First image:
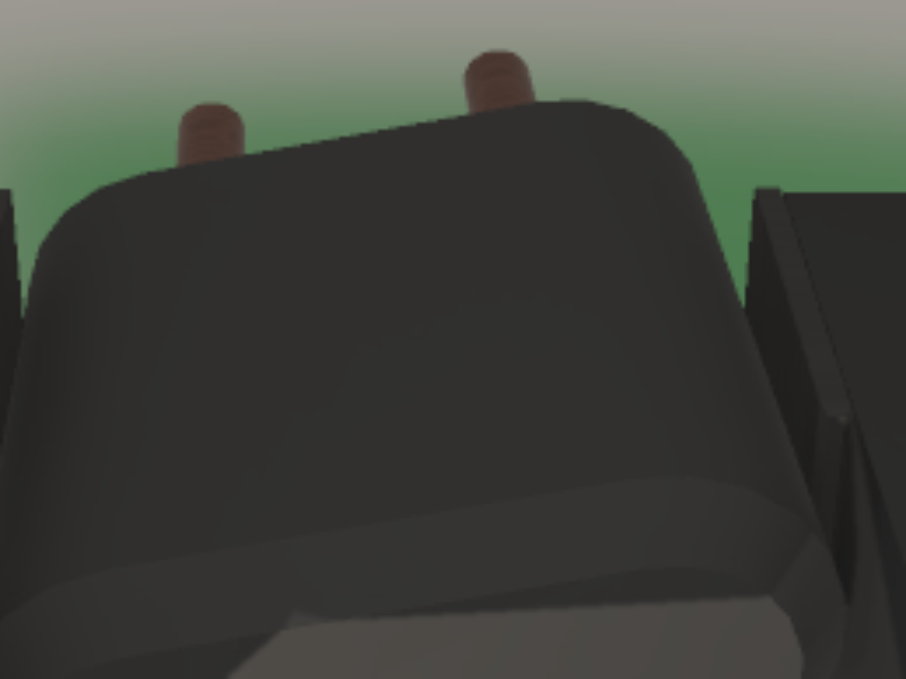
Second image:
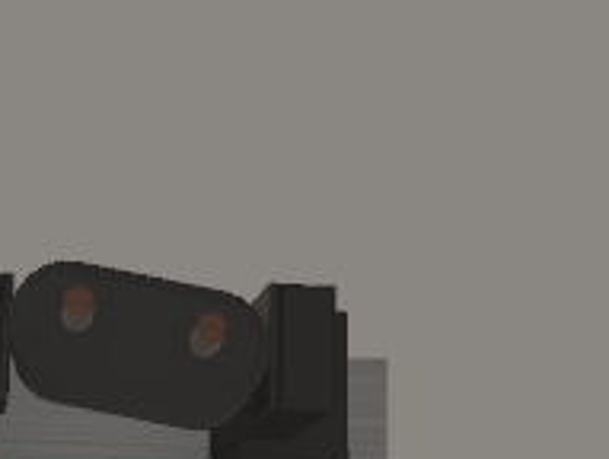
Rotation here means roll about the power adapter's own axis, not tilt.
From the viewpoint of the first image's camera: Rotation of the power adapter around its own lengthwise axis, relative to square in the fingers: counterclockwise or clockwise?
Counterclockwise

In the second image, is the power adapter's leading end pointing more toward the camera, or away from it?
Toward

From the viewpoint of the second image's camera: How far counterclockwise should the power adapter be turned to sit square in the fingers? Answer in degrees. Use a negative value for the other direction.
10

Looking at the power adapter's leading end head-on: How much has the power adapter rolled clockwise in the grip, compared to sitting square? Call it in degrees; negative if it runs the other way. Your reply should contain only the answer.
10
